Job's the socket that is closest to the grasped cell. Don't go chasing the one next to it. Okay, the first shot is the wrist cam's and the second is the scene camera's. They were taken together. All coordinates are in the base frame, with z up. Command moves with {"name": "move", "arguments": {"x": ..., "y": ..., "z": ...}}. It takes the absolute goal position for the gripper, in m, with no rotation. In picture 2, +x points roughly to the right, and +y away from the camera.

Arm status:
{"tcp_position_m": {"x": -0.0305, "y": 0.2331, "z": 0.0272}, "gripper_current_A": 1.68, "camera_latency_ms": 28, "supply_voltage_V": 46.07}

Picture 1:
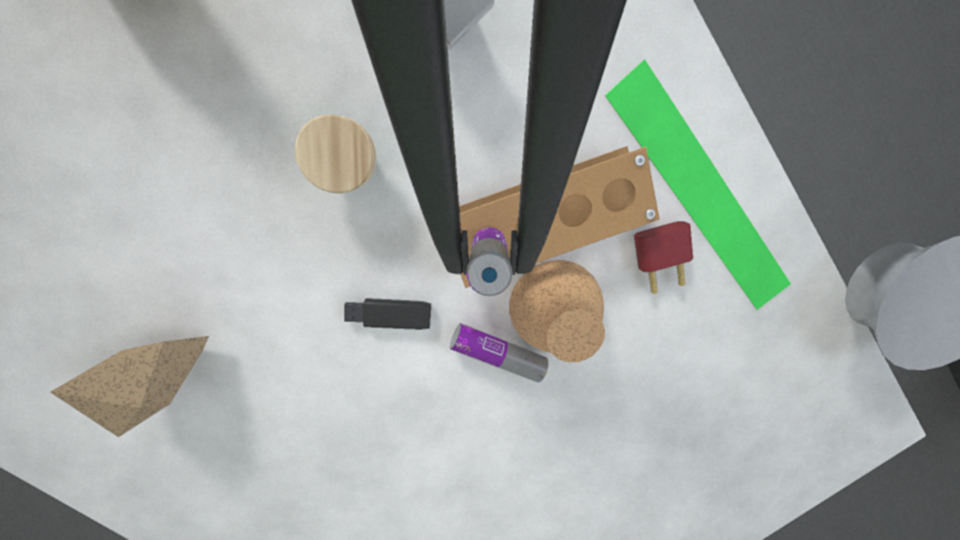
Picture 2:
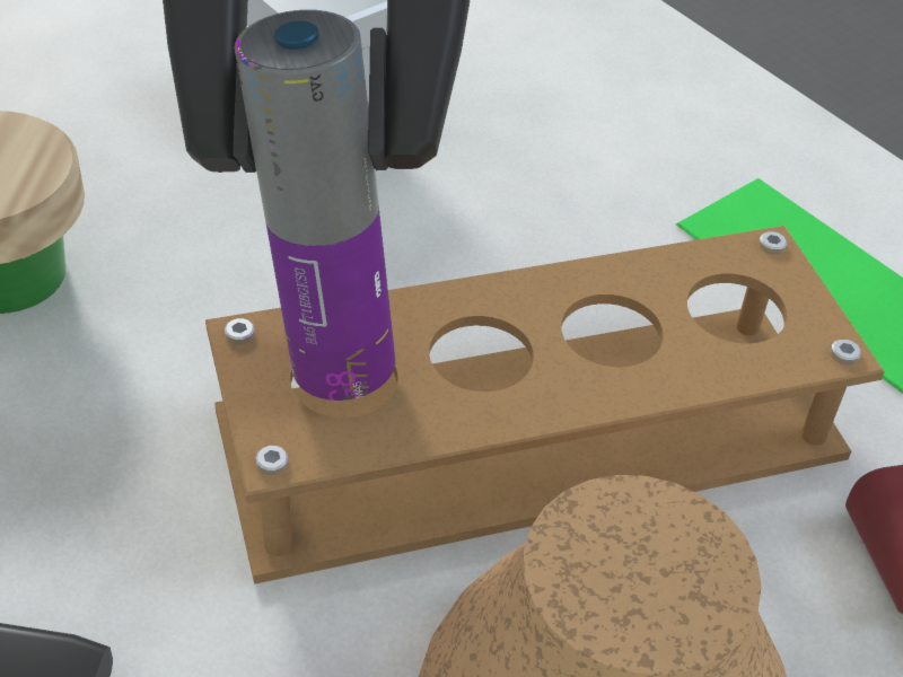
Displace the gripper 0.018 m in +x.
{"name": "move", "arguments": {"x": -0.0125, "y": 0.2331, "z": 0.0272}}
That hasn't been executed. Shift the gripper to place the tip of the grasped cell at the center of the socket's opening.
{"name": "move", "arguments": {"x": -0.0305, "y": 0.2332, "z": 0.0241}}
